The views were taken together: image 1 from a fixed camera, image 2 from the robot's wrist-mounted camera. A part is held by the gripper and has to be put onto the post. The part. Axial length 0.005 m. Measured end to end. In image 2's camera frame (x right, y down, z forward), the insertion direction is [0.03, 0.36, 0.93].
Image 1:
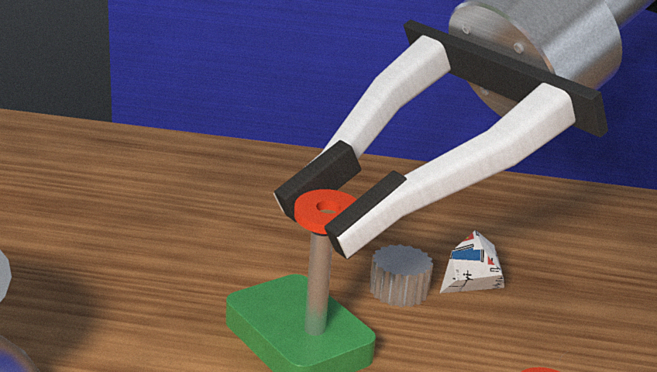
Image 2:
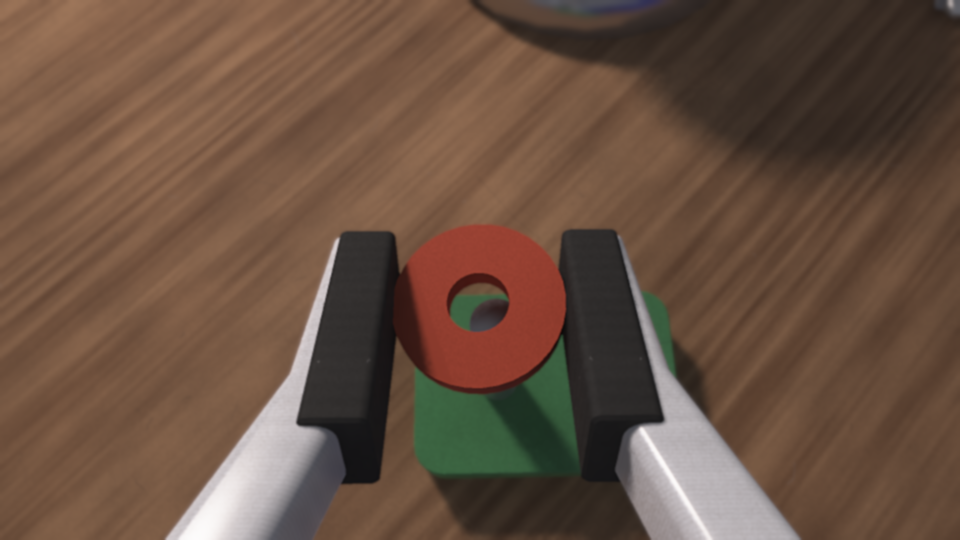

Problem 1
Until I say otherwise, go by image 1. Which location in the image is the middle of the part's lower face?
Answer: [327, 216]
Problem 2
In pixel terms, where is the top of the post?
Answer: [322, 230]
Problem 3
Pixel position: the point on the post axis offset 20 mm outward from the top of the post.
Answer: [325, 190]
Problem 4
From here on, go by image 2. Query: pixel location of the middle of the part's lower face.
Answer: [480, 311]
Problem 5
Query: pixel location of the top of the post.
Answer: [496, 323]
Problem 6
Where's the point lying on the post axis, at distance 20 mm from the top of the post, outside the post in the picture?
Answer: [495, 288]
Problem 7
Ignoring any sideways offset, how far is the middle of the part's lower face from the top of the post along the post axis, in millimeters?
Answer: 8.7 mm
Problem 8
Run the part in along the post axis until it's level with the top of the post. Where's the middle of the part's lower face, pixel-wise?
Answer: [481, 325]
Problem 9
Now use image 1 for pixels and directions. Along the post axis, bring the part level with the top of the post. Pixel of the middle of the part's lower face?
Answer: [326, 233]
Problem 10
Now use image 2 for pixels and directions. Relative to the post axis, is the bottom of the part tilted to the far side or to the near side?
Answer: Near side
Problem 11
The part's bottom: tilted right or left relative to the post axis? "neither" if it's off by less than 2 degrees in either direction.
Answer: Right
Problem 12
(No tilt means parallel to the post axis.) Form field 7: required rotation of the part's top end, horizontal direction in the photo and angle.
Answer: Right, 3°
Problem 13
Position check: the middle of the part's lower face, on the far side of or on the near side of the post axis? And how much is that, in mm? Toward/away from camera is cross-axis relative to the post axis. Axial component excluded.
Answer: 0.1 mm to the near side
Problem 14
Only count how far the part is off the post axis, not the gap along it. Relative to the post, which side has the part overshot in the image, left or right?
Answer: Left
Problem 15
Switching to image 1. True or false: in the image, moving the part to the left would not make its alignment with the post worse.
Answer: True
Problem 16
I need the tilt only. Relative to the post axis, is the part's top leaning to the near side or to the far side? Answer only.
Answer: Near side
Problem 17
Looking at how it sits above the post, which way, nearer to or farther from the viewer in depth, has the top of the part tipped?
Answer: Toward the viewer
